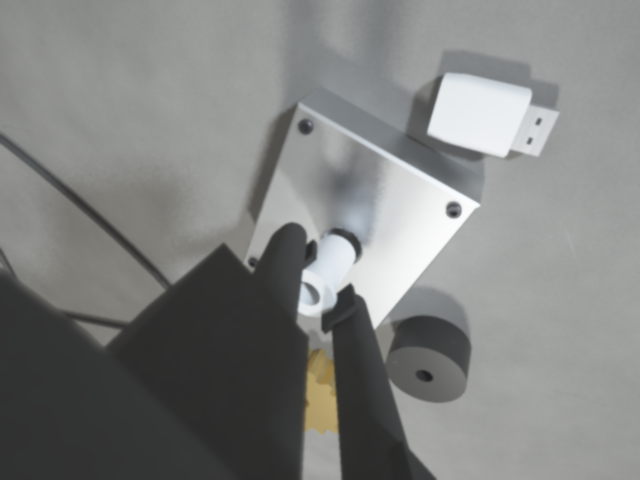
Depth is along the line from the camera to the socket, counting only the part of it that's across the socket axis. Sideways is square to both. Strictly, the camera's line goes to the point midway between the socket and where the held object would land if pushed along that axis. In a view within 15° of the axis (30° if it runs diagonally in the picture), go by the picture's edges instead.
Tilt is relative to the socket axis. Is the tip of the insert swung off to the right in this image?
Yes.
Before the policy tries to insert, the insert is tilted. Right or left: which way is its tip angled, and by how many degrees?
Right, 3.1 degrees
